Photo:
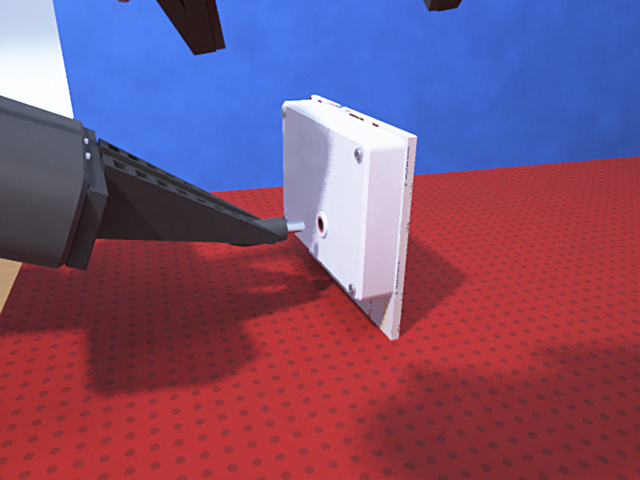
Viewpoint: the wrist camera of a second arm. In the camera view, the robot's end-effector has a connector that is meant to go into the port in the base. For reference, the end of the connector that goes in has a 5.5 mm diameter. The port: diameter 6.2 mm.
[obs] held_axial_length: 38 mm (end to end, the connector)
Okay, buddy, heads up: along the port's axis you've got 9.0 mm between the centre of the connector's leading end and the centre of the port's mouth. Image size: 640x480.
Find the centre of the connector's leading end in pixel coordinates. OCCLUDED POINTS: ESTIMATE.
(303, 225)
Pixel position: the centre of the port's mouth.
(320, 224)
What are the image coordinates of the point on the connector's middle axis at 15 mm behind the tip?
(275, 229)
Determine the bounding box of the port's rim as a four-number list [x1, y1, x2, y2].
[318, 218, 323, 230]
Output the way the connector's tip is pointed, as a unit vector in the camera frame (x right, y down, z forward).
[0.88, -0.15, 0.46]
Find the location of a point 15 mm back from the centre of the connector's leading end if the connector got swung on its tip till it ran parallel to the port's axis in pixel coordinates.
(274, 230)
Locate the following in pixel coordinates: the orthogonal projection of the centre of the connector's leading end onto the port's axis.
(303, 226)
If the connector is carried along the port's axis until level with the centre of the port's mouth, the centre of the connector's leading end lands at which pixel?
(320, 223)
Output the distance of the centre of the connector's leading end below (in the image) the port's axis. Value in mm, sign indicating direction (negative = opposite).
-0.6
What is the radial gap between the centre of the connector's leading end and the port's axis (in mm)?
0.7 mm
